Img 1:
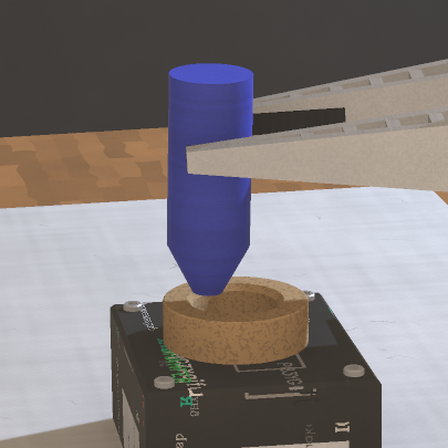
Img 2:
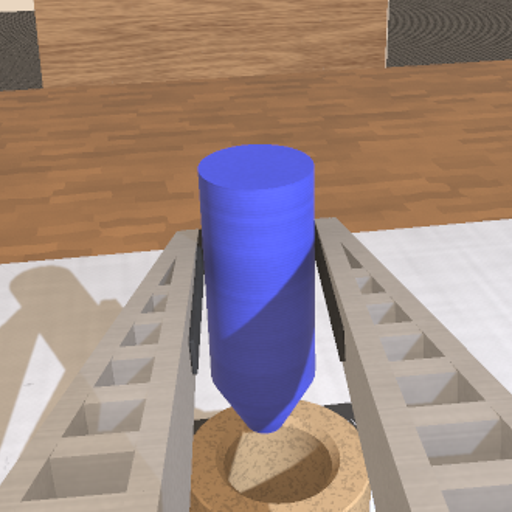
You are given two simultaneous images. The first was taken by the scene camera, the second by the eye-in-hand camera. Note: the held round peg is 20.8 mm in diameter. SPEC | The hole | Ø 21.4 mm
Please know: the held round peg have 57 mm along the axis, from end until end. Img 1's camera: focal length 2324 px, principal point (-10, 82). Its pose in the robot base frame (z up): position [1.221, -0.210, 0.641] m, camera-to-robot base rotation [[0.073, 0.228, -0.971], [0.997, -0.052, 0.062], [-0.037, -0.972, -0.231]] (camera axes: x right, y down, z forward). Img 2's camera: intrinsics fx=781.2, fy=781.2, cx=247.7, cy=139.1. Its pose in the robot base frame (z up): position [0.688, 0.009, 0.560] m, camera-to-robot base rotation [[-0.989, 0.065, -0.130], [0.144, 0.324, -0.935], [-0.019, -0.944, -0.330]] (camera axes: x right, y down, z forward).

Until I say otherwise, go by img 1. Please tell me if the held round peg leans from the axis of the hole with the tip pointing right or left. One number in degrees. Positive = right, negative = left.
-1.8
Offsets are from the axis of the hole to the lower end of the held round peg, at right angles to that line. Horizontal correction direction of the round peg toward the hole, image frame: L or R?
R
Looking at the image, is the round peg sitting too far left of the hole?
Yes
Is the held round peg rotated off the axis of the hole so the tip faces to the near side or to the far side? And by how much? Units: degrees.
Far side, 1.0°
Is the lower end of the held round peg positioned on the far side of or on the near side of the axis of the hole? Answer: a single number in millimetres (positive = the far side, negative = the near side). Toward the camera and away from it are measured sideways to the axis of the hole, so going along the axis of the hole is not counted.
-2
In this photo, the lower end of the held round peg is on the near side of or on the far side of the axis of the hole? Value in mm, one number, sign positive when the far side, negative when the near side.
-2
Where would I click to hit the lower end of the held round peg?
(207, 290)
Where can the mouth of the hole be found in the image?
(235, 298)
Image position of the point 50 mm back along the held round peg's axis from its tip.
(210, 99)
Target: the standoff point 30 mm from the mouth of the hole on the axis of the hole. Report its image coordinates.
(233, 184)
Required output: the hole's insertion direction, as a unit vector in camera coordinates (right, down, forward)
[0.04, 0.97, 0.23]
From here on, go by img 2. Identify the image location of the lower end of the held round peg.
(264, 420)
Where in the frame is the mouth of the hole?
(277, 455)
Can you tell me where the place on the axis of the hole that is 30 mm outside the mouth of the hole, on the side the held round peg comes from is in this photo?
(276, 324)
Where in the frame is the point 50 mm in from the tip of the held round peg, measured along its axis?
(256, 199)
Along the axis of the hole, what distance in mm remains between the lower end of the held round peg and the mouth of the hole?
3 mm
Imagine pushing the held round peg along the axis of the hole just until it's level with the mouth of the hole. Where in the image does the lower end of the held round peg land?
(265, 431)
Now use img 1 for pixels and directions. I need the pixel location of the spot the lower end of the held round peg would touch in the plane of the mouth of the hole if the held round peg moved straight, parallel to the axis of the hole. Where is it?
(207, 301)
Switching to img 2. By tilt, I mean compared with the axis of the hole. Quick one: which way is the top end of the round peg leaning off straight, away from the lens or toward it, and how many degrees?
Toward the lens, 1.8°
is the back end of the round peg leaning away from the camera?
no
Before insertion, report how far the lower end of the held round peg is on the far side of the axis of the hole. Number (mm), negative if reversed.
7
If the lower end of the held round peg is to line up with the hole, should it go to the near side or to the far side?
Near side
